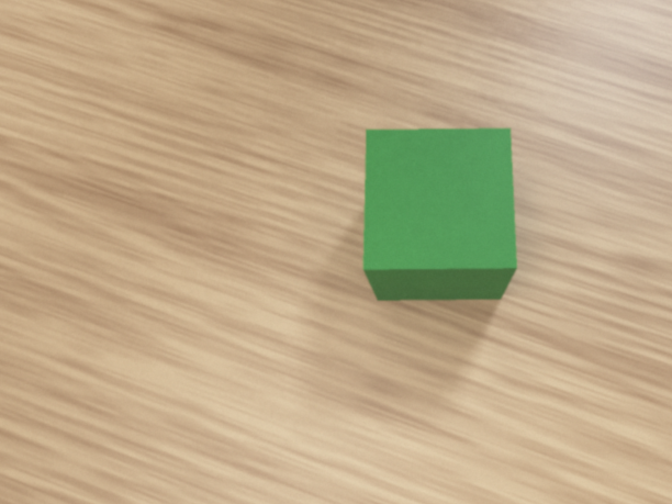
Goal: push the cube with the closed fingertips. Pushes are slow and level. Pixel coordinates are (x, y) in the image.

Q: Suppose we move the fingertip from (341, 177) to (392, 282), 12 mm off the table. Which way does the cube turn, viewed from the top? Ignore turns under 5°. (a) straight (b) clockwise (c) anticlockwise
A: c

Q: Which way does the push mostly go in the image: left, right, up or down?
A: down
